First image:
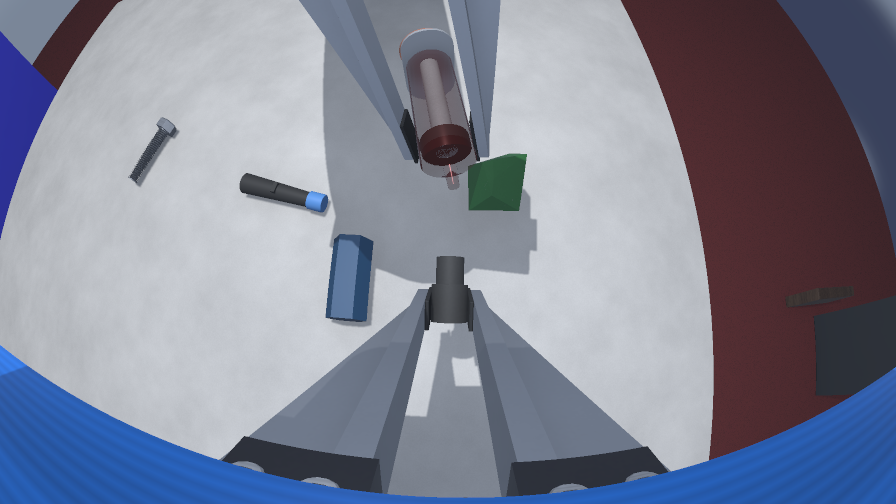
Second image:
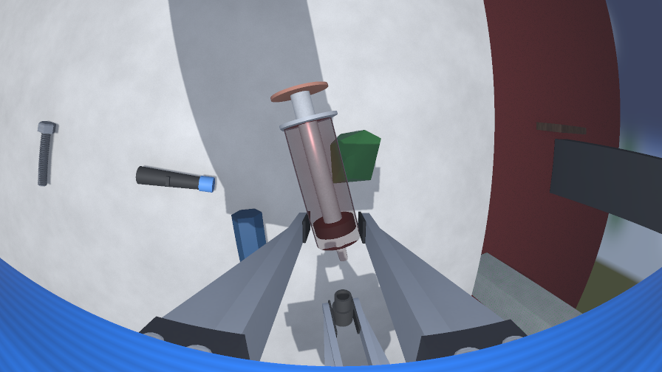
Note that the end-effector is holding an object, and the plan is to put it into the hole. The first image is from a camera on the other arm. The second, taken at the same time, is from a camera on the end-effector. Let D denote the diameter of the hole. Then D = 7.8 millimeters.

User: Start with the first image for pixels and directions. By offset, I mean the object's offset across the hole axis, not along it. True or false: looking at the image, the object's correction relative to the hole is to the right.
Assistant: False
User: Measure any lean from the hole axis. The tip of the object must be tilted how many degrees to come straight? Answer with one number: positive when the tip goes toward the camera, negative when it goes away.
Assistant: -13°
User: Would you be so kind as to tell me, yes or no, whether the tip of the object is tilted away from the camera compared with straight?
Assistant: No
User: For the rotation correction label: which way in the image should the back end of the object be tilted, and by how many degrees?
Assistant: Right, 11°
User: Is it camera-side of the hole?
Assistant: No.
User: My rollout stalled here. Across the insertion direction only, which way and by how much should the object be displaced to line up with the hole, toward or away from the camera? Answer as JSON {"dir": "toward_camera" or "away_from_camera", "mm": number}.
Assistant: {"dir": "toward_camera", "mm": 1.3}
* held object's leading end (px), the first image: [453, 187]
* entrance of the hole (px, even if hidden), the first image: [450, 257]
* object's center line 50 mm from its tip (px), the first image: [435, 97]
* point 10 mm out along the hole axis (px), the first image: [451, 231]
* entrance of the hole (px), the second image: [342, 295]
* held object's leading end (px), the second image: [343, 259]
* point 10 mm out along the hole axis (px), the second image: [342, 284]
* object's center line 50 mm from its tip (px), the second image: [319, 169]
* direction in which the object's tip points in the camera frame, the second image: [0.25, 0.95, 0.21]
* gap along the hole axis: 27.8 mm
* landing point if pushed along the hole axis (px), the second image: [343, 293]
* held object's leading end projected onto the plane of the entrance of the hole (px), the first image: [452, 257]
